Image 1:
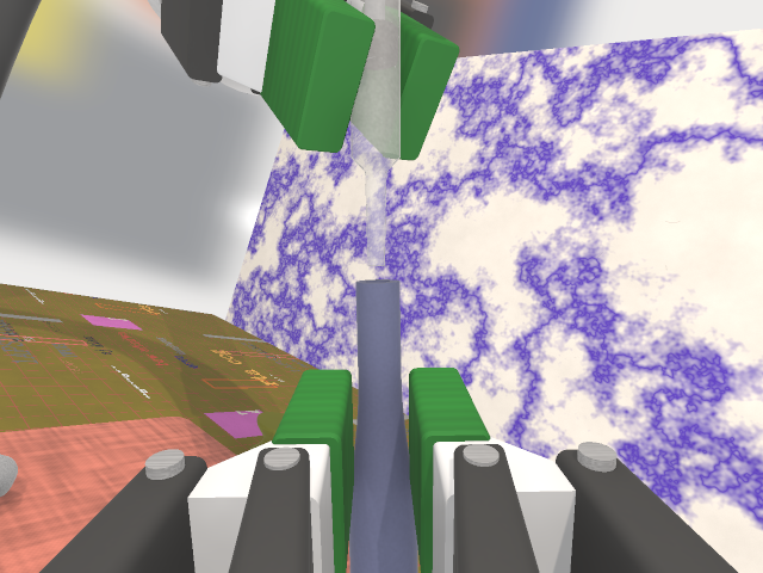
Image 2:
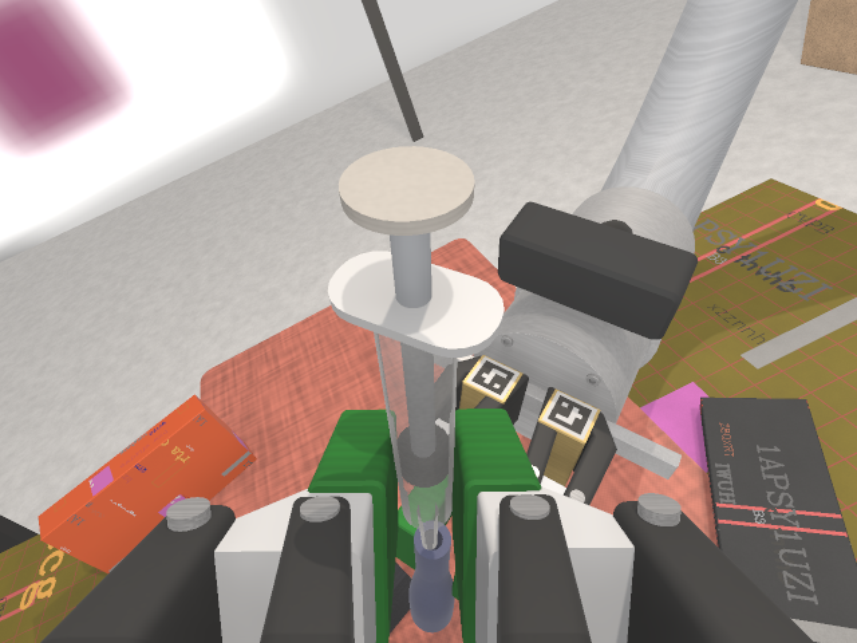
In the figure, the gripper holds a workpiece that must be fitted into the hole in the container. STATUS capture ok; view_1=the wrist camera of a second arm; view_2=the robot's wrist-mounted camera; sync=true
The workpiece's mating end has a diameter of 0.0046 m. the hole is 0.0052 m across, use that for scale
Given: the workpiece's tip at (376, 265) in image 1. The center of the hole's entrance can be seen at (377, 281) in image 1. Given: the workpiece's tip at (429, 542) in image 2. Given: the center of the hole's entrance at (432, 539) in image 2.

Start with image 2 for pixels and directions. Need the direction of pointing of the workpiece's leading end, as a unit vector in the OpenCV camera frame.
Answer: [0.02, 0.67, 0.74]
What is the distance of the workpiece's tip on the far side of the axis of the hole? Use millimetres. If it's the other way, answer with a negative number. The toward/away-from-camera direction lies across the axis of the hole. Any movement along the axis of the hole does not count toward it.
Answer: -2
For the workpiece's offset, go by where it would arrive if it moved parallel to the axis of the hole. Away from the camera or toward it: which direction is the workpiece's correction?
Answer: Away from the camera.
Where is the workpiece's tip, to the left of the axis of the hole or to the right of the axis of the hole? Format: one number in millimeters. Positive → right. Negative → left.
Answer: -1
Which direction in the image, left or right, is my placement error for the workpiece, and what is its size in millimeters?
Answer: Left, 1 mm
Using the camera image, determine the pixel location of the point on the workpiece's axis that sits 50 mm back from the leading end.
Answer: (423, 442)
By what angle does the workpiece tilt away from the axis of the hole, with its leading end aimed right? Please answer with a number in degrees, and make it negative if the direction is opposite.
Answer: 1
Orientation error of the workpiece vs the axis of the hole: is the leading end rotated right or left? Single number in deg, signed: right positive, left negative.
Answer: 1
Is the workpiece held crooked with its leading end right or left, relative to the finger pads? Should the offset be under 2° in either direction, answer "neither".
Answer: neither
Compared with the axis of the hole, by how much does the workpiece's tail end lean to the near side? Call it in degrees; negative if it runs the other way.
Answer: 0
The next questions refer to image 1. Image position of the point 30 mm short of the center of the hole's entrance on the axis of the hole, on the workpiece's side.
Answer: (374, 137)
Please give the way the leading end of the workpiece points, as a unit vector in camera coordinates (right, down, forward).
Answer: [0.00, 1.00, 0.09]
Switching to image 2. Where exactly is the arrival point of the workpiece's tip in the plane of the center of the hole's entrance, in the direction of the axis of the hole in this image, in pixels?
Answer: (429, 546)
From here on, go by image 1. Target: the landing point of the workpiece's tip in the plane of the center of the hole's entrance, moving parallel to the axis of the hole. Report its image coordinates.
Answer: (376, 280)
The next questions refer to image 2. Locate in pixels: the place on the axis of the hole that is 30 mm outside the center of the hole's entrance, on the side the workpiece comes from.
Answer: (433, 490)
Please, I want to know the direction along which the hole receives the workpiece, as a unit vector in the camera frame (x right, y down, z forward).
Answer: [0.00, 0.67, 0.74]
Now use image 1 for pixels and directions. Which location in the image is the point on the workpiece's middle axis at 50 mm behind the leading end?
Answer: (375, 25)
